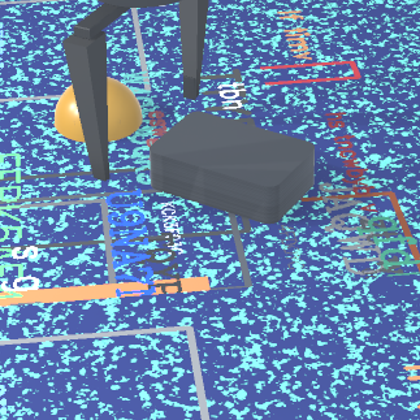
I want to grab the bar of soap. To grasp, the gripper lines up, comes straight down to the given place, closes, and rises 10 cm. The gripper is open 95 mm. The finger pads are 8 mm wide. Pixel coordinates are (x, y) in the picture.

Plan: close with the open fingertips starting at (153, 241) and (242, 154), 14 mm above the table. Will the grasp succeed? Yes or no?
No
